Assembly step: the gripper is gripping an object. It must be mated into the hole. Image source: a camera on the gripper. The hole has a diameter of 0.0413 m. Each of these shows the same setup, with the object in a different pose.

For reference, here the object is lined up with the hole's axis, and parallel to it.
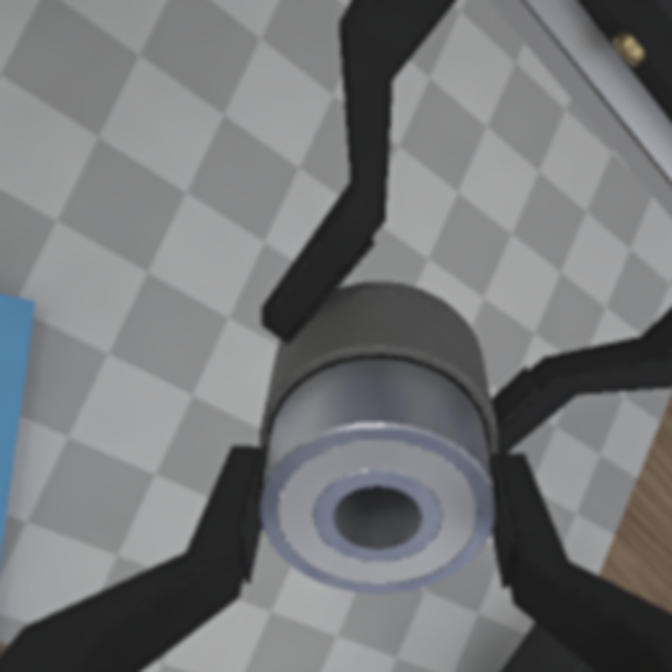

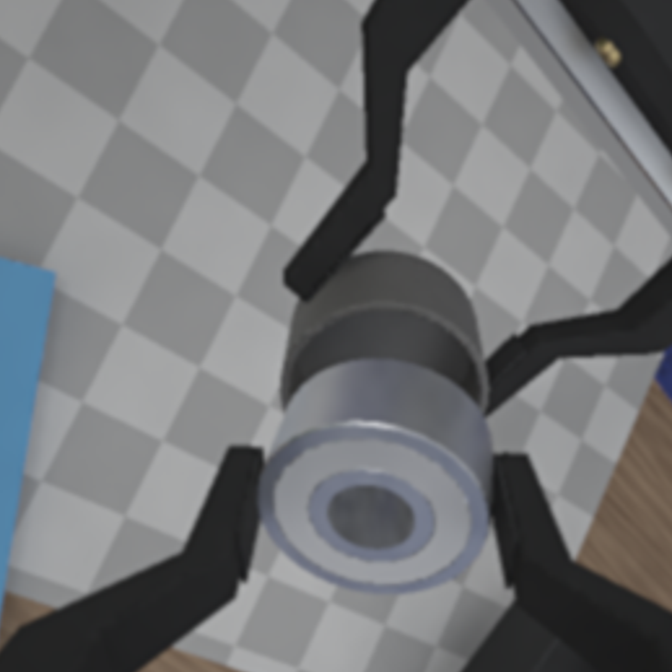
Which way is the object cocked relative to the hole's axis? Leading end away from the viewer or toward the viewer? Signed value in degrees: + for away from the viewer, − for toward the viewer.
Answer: 0

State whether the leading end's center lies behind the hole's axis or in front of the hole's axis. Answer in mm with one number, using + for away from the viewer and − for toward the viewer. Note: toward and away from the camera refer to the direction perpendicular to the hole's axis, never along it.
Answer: -3.7

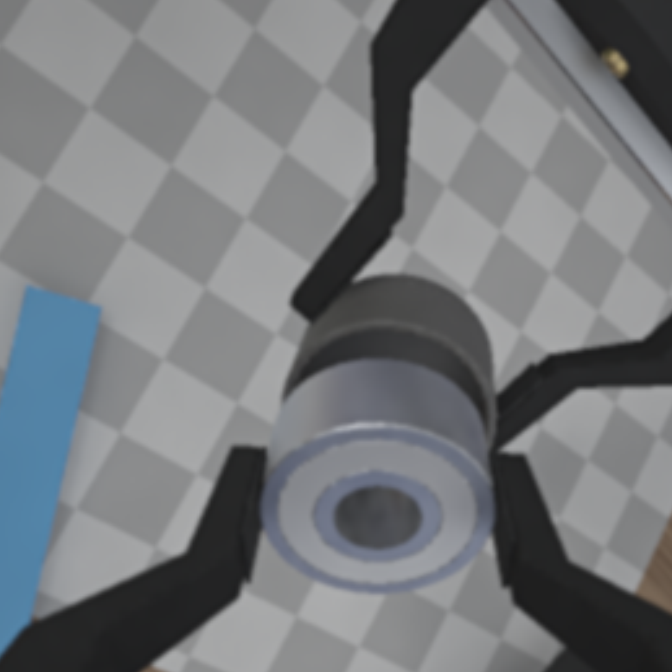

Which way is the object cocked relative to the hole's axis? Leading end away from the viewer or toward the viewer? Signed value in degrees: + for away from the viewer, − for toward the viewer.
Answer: -4

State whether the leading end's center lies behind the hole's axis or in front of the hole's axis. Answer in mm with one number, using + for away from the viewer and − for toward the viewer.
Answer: -3.0

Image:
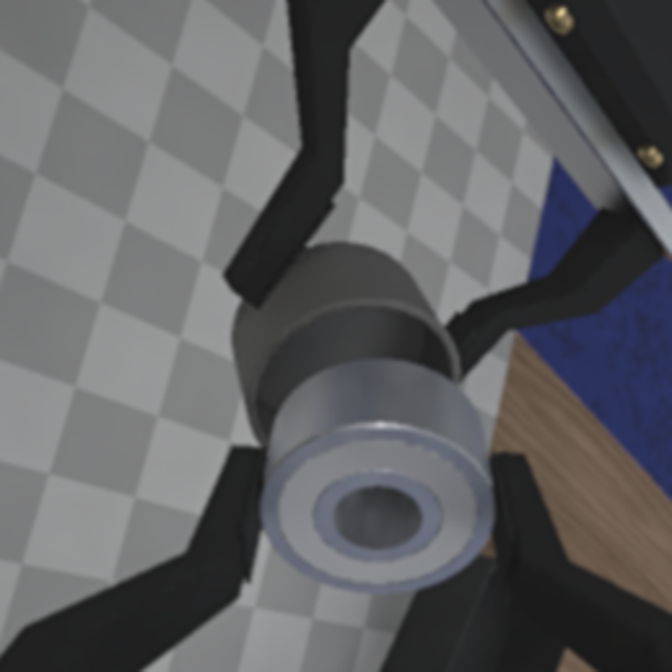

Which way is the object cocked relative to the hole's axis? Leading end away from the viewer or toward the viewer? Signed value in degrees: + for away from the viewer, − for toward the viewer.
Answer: 7

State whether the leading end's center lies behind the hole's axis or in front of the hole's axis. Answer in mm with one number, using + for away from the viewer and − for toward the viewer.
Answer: 0.1

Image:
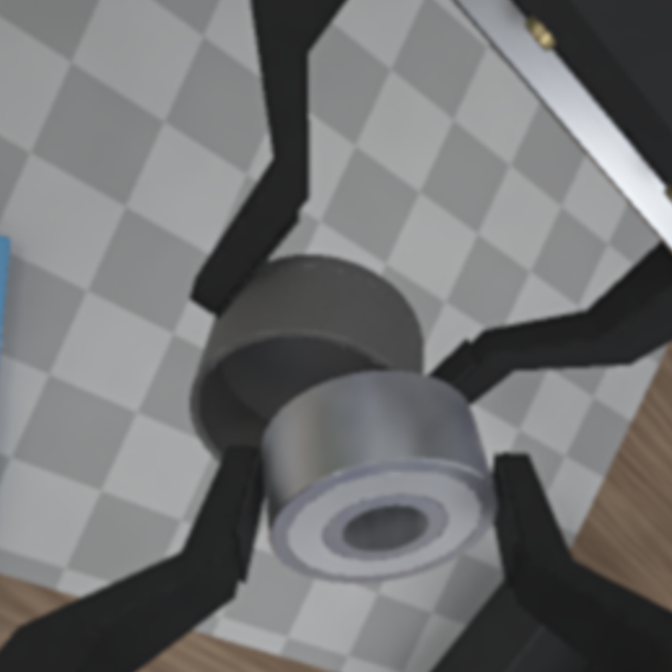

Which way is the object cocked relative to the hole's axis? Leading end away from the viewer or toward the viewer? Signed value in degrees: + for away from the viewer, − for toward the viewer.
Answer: -6

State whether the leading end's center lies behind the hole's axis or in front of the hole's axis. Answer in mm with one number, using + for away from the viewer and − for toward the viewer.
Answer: -1.9

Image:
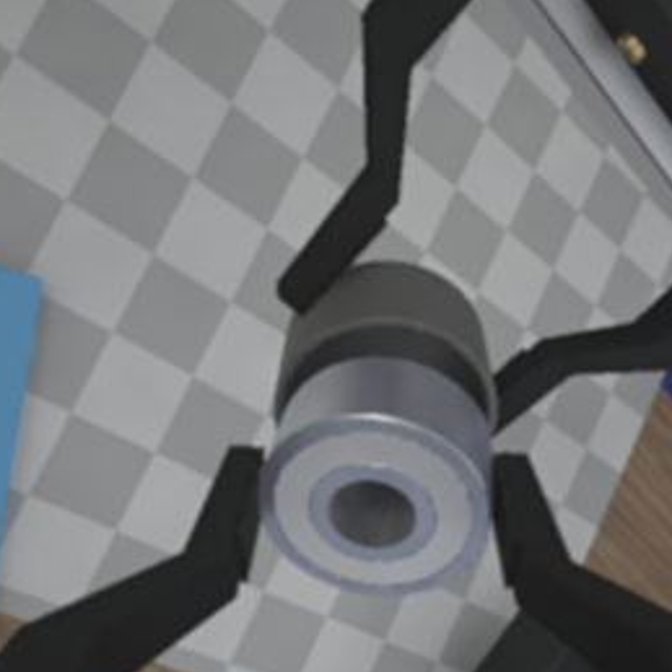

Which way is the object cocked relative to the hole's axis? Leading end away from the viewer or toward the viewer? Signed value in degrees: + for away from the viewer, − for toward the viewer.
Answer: 3

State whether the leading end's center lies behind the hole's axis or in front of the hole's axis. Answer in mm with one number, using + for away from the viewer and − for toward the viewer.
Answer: -0.4

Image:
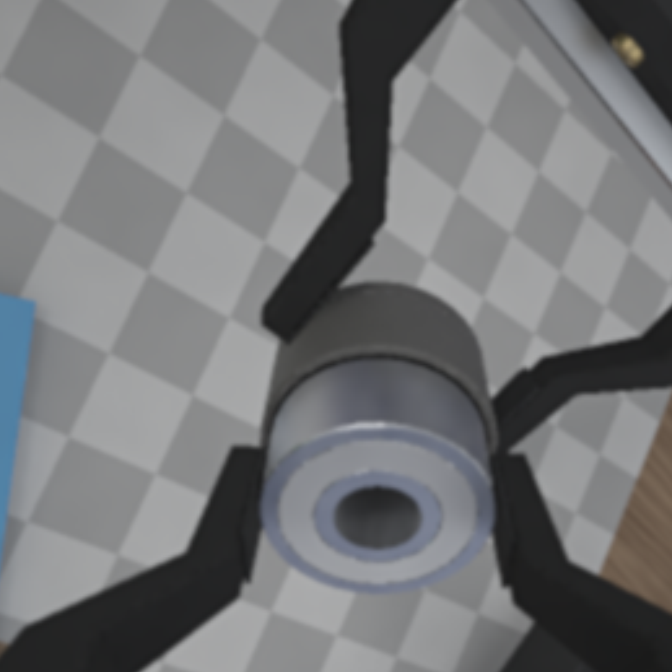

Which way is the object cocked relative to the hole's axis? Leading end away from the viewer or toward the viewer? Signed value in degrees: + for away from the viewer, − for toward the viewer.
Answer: 0

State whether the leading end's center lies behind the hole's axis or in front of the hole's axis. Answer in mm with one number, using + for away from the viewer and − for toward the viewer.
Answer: -0.2

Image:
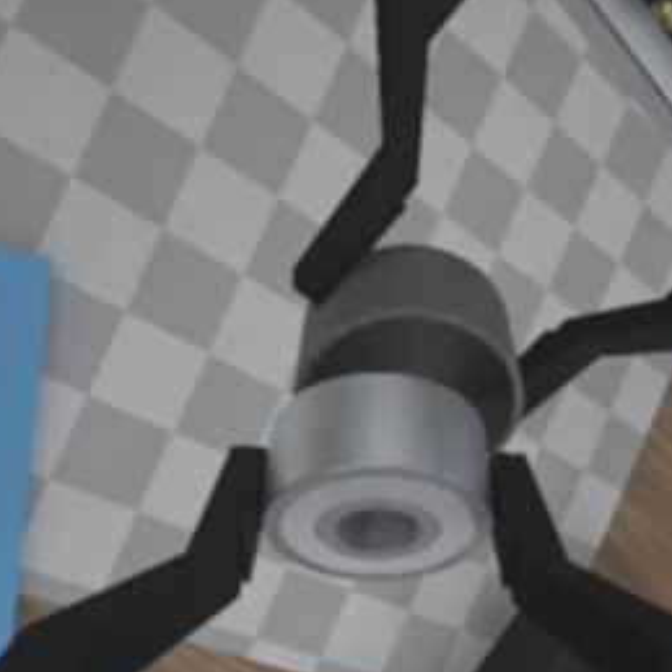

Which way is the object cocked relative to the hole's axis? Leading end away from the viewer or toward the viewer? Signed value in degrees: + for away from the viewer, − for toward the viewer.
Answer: -12

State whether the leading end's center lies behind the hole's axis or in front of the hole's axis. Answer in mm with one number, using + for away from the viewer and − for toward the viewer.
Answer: 0.8
